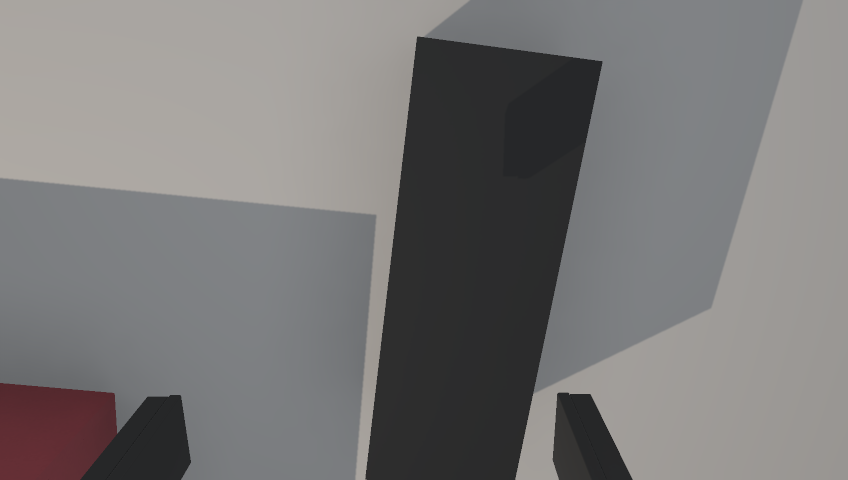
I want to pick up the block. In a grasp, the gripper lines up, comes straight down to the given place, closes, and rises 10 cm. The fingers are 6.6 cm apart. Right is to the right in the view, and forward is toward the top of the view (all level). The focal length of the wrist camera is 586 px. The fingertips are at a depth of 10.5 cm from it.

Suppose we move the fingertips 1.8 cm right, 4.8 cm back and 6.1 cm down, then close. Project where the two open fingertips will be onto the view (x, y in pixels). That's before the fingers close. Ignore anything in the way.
[343, 440] and [560, 439]

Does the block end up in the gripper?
Yes

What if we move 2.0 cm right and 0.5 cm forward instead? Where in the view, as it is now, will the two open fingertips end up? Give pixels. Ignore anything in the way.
[294, 404] and [665, 401]

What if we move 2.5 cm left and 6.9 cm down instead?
[192, 285] and [418, 283]

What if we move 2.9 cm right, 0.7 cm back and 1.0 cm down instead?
[356, 425] and [686, 423]

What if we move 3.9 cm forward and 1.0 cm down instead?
[181, 201] and [557, 199]
